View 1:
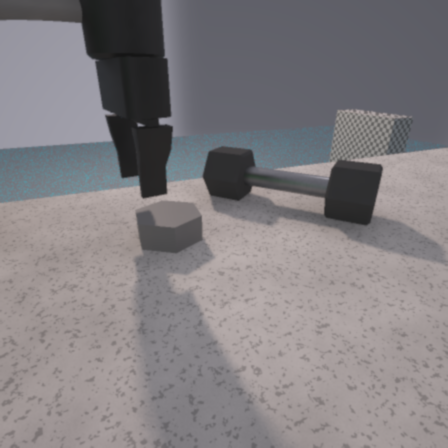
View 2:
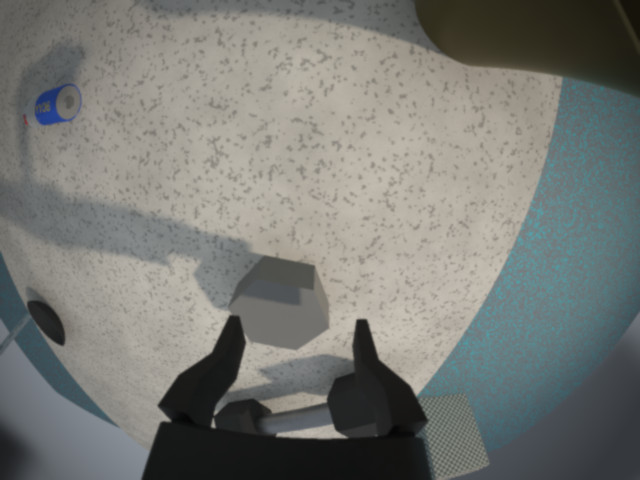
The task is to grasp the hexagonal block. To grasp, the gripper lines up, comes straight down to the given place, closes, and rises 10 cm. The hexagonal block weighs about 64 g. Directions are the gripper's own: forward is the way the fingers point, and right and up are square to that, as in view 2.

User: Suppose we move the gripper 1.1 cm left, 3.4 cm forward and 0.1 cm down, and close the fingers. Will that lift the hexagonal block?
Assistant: No
